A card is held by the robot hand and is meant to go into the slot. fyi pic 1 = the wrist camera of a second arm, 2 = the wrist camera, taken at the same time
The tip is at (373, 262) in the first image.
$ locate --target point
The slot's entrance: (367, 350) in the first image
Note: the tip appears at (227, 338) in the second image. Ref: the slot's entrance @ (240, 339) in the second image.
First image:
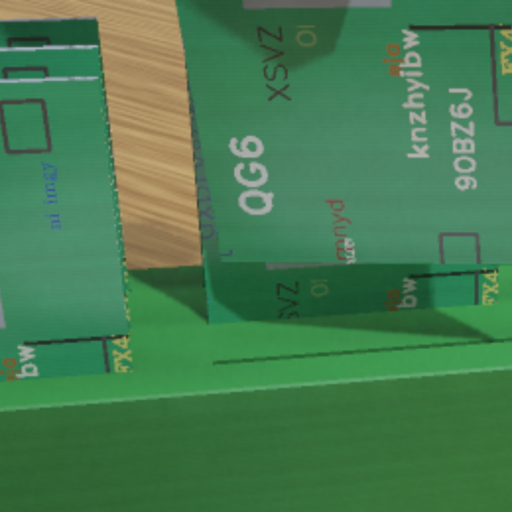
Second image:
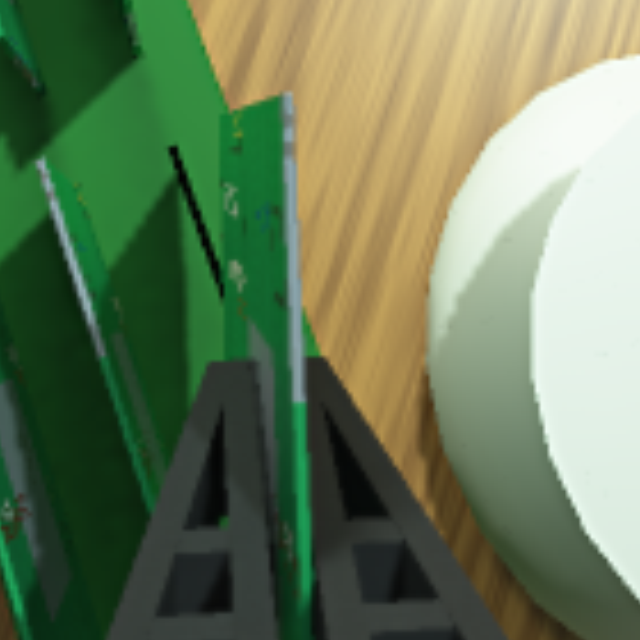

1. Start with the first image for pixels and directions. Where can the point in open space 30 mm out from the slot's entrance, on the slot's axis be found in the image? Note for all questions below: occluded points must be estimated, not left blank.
(365, 194)
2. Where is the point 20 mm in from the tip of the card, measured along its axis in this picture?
(361, 154)
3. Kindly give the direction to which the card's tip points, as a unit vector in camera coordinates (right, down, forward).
[0.05, 0.81, 0.58]
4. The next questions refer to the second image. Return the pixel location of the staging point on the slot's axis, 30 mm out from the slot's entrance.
(249, 349)
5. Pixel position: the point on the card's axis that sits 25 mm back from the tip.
(241, 368)
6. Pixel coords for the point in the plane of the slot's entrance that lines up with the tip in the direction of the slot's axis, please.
(224, 333)
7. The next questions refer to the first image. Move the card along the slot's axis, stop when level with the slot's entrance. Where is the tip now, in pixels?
(374, 345)
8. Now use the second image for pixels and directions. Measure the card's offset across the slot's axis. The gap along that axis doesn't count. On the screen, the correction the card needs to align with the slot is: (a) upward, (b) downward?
(b) downward
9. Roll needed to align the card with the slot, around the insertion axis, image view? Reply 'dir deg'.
ccw 20
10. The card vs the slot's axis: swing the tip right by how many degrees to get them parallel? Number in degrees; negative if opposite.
+2
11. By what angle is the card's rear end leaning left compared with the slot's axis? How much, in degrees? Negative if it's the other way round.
-2
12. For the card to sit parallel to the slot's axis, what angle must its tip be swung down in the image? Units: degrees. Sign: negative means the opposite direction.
+5
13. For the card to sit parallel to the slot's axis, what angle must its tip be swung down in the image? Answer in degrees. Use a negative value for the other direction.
+5
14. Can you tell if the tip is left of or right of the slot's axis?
Left
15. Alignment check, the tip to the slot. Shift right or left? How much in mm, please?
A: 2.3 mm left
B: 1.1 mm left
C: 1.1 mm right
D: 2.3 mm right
D
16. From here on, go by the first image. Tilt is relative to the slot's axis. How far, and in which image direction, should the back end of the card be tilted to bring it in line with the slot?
5° to the right
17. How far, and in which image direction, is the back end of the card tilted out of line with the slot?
5° to the left
